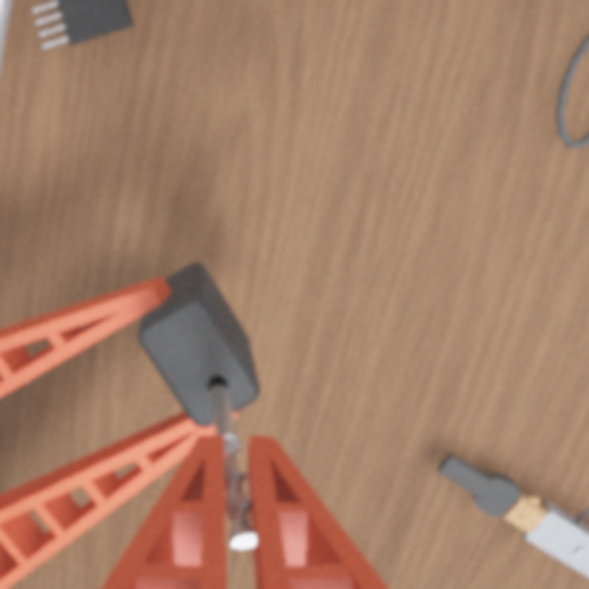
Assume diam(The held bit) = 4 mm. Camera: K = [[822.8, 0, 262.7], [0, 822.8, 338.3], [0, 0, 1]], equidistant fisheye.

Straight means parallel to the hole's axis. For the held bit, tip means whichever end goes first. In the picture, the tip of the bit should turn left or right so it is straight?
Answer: right
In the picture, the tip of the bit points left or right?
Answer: left
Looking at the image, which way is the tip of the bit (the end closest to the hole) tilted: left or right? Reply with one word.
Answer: left
